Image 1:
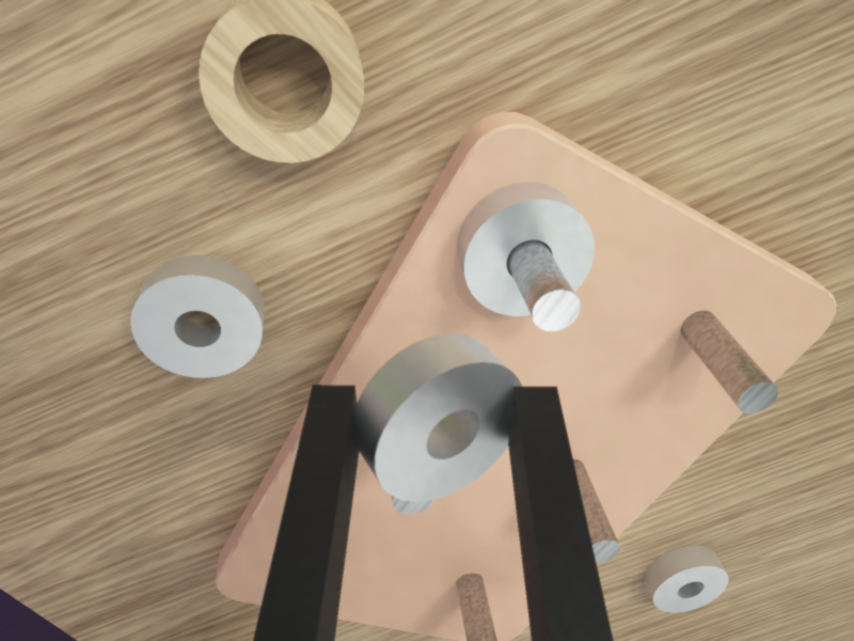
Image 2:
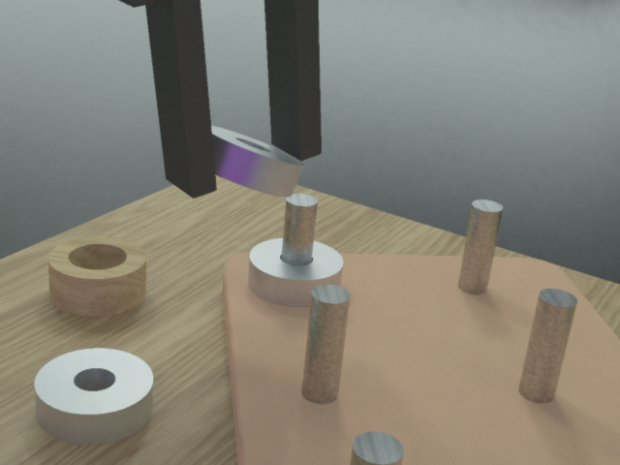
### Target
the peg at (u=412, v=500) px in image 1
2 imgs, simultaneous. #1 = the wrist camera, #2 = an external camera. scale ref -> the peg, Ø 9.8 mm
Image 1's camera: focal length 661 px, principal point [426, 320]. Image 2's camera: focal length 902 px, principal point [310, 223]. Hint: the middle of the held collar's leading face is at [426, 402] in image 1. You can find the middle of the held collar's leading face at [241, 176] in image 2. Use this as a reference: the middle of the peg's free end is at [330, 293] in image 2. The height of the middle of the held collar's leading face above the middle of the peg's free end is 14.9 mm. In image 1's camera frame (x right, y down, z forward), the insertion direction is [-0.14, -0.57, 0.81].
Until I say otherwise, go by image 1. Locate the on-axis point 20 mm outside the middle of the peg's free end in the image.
[424, 574]

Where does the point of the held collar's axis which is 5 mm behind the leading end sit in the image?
[440, 419]

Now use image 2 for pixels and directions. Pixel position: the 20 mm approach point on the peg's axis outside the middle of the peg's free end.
[339, 220]

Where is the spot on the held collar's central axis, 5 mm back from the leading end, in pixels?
[247, 160]

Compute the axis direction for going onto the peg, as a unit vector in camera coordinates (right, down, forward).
[-0.09, 0.91, 0.41]

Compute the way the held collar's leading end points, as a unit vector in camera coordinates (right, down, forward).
[-0.36, 0.92, 0.17]

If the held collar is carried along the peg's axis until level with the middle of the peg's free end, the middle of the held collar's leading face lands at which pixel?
[238, 225]

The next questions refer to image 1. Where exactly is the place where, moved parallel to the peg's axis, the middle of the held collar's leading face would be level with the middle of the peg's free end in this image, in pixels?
[416, 353]

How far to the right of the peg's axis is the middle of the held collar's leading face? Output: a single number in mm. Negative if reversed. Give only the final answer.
6

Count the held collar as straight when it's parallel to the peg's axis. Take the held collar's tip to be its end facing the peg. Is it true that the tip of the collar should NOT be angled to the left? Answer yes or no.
yes

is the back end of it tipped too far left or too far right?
right

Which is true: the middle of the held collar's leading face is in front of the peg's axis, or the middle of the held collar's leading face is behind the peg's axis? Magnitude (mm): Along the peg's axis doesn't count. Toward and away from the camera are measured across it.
in front, 44 mm

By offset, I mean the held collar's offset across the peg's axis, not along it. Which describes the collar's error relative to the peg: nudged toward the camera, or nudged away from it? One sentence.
It's nudged toward the camera.

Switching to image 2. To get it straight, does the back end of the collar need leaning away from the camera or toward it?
Toward the camera

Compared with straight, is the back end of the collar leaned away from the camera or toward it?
Away from the camera
